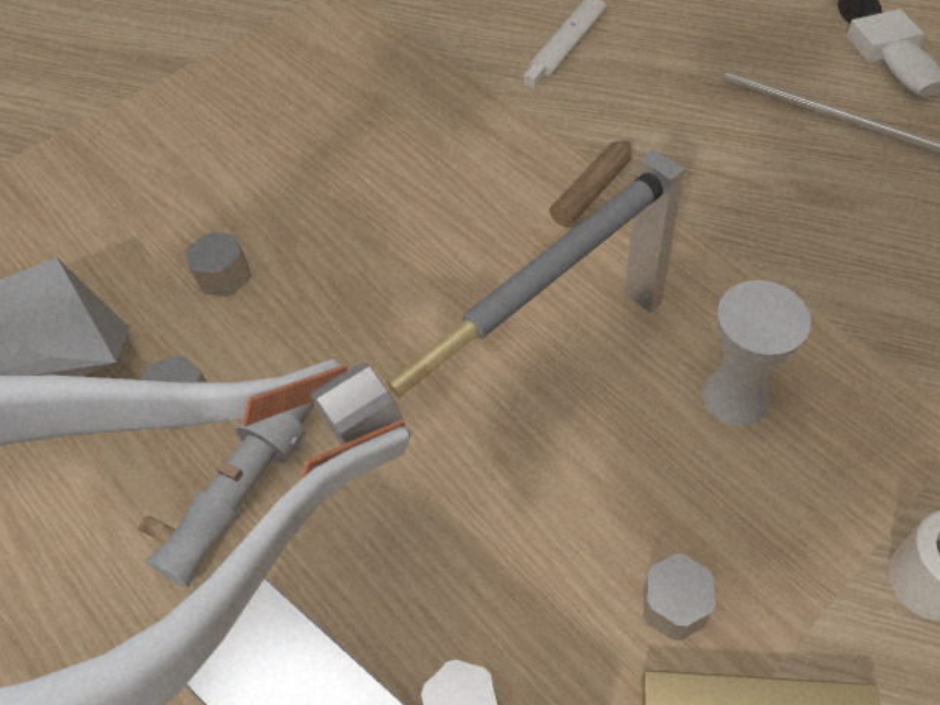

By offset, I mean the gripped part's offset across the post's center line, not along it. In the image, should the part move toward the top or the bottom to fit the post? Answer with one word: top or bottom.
bottom
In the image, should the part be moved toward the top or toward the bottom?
Bottom
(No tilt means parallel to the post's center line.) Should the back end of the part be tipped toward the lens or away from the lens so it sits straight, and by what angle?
Toward the lens, 5°
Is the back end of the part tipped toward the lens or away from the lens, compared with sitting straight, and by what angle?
Away from the lens, 5°
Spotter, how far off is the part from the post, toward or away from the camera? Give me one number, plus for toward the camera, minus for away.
+13.5 mm
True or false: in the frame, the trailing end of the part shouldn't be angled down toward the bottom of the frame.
False
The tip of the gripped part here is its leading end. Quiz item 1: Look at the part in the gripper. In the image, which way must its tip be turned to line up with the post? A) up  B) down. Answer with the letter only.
A
